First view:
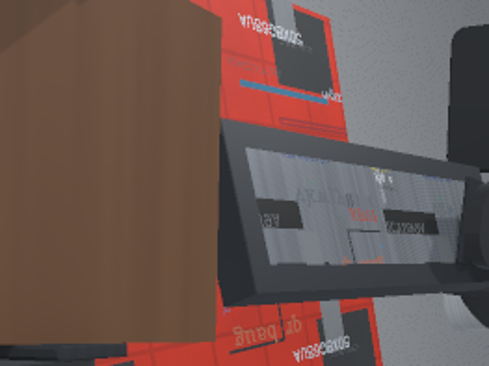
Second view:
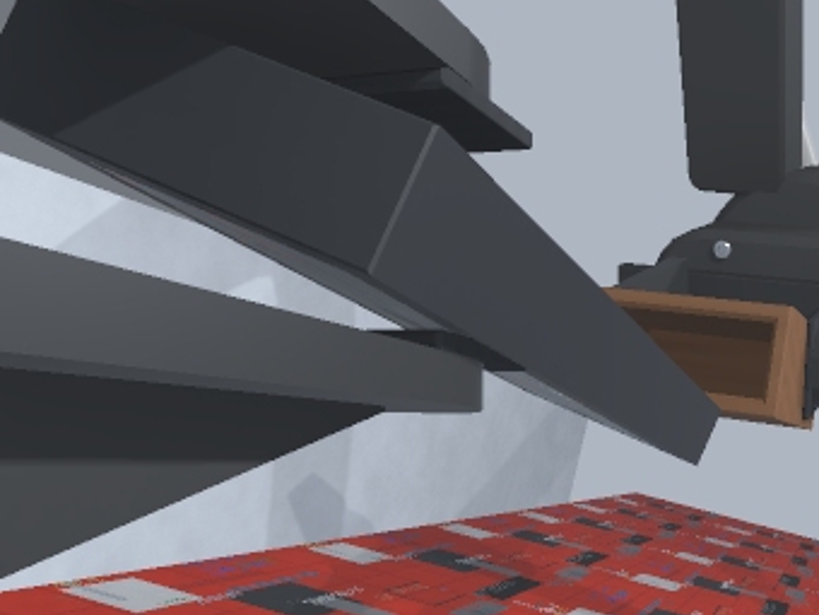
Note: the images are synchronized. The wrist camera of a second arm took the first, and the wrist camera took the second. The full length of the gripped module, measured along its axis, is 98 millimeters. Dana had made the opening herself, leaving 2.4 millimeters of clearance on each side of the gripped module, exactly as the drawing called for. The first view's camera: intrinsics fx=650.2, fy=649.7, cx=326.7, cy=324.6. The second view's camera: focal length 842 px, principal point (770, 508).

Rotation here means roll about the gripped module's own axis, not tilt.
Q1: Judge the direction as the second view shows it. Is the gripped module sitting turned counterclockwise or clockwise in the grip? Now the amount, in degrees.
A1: clockwise, 21°
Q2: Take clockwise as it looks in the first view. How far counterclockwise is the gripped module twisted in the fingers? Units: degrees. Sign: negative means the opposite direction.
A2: +21
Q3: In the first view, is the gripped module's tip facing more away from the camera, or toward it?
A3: toward
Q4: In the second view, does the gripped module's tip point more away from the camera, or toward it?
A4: away
